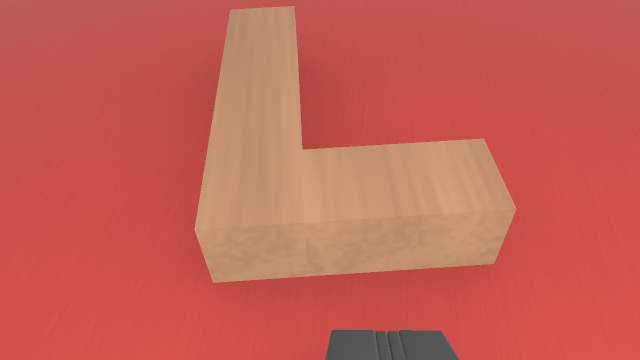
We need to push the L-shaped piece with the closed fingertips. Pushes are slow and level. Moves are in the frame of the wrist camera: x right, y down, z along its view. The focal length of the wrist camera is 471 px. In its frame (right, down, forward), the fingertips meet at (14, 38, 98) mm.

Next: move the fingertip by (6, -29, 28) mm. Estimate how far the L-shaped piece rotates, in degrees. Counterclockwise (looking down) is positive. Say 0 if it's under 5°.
8

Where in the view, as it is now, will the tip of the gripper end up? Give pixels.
(392, 211)

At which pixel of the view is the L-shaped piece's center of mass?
(298, 140)
